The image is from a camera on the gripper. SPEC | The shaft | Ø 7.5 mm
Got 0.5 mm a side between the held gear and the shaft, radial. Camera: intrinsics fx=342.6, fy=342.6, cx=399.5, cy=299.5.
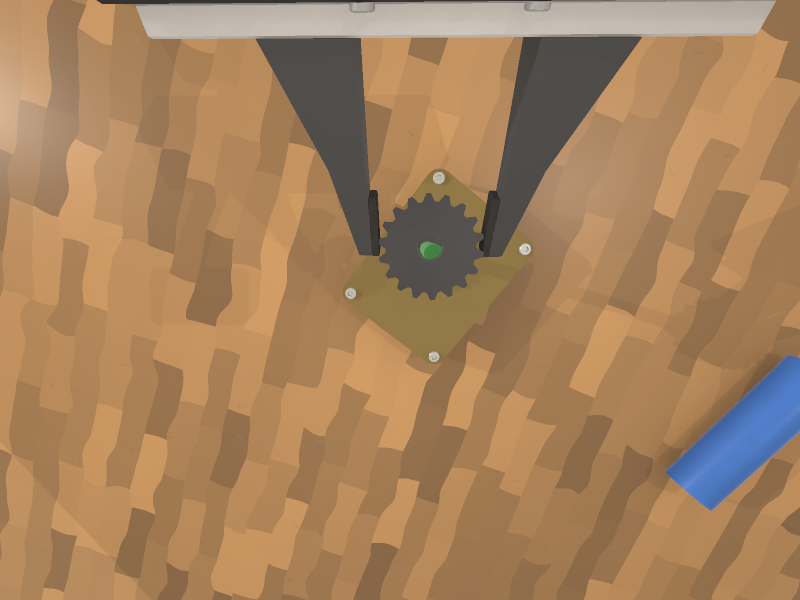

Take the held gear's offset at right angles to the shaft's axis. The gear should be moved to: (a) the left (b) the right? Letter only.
b
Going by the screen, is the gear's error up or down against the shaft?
The error is up on the screen.
